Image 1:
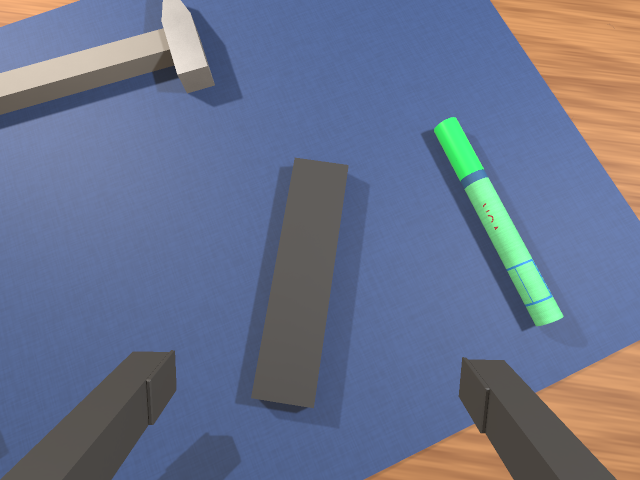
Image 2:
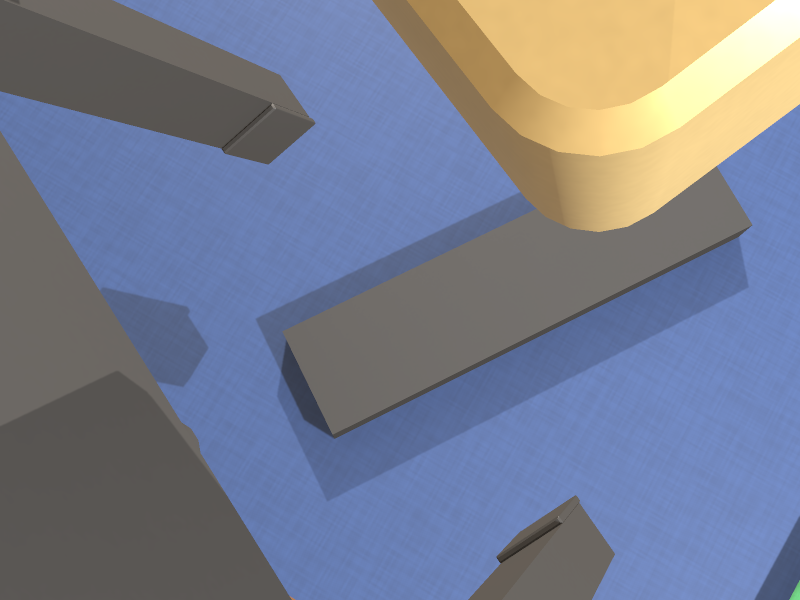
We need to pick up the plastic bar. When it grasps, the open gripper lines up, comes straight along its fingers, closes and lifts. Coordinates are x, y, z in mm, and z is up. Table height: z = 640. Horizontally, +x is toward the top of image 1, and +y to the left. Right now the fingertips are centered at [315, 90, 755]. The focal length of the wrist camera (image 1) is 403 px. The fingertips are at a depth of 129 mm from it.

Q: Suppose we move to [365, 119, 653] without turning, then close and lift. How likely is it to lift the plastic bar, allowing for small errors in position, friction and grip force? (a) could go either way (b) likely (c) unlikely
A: a

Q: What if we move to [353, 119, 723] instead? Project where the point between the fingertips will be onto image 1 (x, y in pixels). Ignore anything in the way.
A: [248, 275]

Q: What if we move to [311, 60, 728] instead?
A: [396, 381]

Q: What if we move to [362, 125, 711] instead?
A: [241, 260]

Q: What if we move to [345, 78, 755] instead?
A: [351, 282]
